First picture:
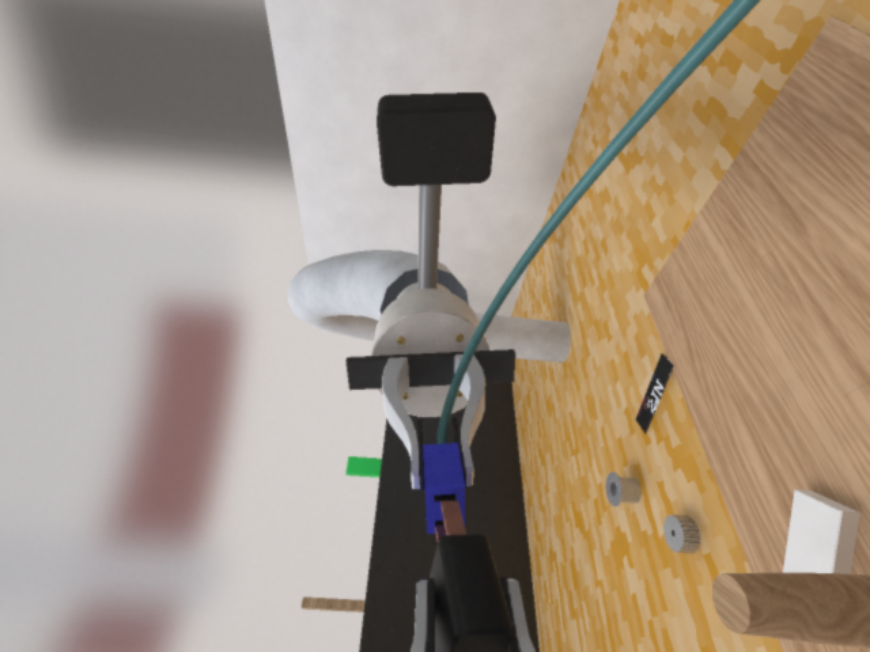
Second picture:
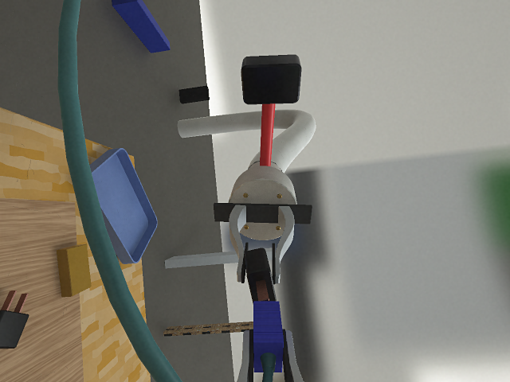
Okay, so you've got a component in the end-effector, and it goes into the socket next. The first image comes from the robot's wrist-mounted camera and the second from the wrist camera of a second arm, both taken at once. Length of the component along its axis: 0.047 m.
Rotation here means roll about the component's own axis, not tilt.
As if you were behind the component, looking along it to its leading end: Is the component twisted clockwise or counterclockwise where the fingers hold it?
clockwise
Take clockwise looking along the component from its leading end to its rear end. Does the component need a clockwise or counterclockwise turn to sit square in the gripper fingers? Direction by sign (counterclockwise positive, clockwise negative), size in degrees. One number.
-11
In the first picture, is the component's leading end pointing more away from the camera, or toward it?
away
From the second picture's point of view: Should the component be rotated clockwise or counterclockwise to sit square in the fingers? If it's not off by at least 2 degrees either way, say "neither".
clockwise
